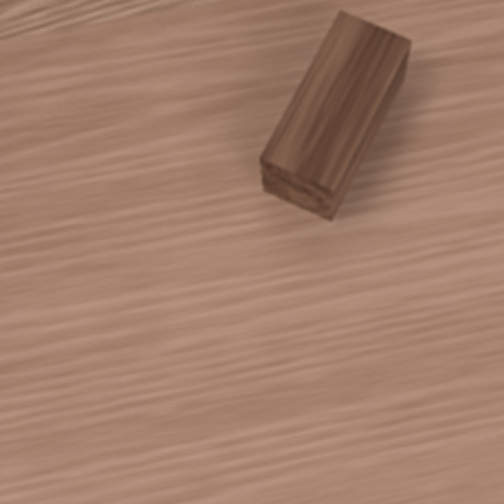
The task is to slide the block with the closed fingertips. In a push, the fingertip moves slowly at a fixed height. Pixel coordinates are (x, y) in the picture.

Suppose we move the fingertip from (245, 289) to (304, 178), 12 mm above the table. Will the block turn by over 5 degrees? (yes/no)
no
